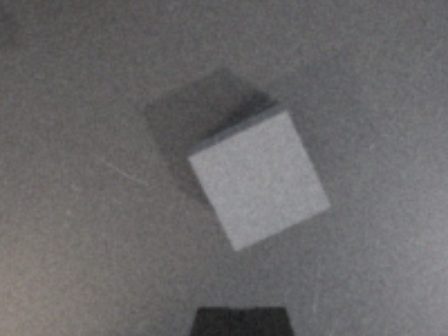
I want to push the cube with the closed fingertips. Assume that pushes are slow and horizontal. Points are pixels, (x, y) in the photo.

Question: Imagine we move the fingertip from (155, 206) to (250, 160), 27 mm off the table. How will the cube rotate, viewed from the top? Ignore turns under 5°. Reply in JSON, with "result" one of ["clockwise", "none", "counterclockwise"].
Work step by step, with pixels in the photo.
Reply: In the photo, it goes mostly right.
The center of mass is at (259, 173).
The push's line passes above the center of mass.
Pushing right, above the center of mass, turns it clockwise.
Answer: {"result": "clockwise"}
